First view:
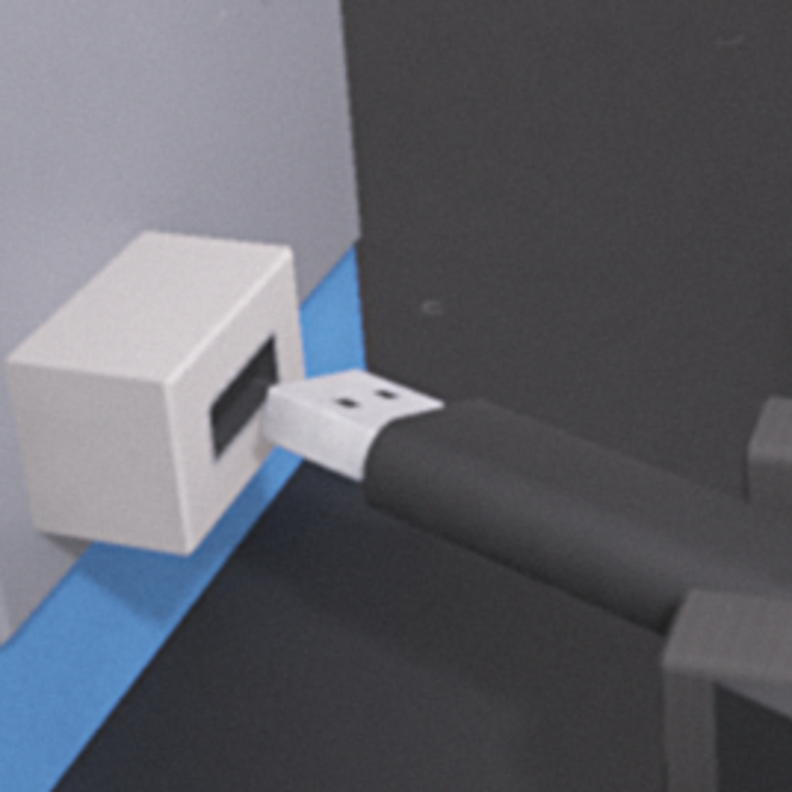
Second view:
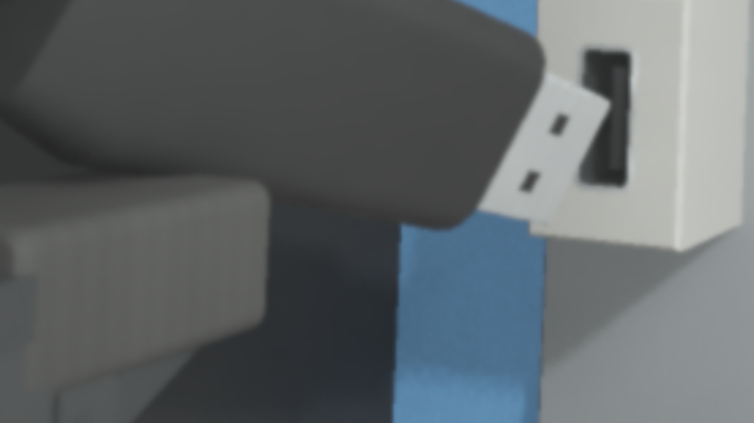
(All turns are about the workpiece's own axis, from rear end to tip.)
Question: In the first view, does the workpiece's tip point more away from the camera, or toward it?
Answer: away
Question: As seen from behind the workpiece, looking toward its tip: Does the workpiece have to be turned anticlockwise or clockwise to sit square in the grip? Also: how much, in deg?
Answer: anticlockwise, 19°
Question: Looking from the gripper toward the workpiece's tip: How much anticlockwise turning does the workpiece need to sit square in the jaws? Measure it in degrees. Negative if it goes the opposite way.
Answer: 19
